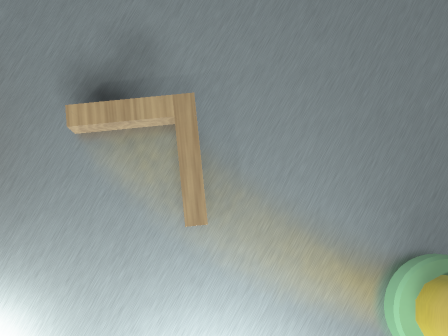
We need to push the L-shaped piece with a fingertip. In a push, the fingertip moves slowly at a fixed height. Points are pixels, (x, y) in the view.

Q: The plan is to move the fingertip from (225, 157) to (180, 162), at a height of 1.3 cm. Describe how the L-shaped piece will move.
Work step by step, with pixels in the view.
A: In the view, it goes mostly left.
The center of mass is at (159, 140).
The push's line passes below the center of mass.
Pushing left, below the center of mass, turns it clockwise.
Answer: It slides, and turns clockwise by about 15° (seen from above).
